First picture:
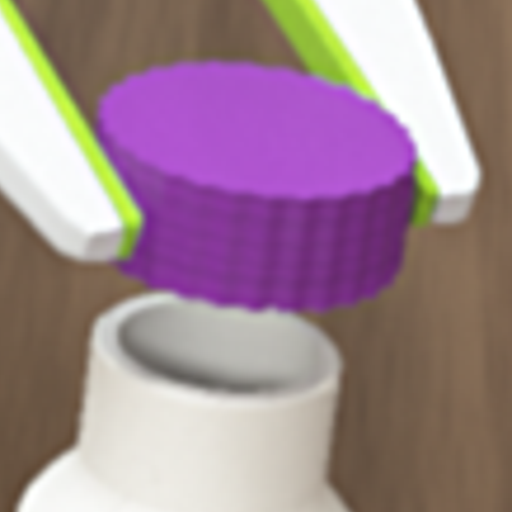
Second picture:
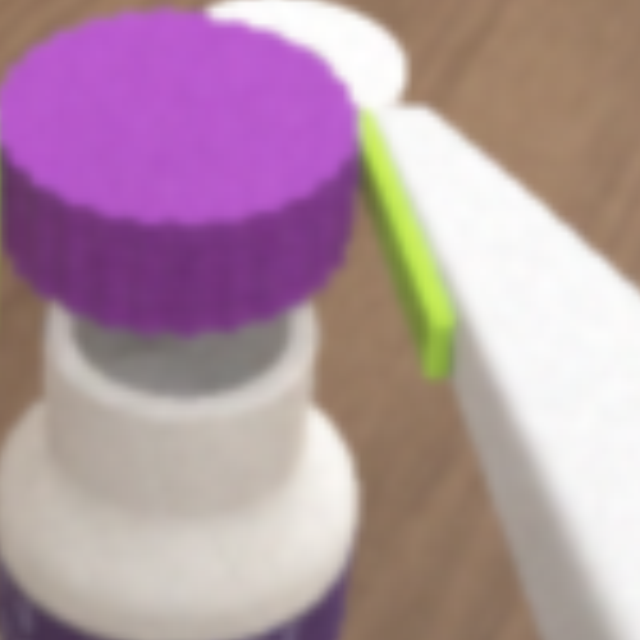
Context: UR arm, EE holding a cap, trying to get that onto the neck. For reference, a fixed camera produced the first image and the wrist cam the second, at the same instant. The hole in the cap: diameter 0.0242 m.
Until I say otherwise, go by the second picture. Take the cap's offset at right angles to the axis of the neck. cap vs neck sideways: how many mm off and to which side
1 mm, left
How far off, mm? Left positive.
1 mm
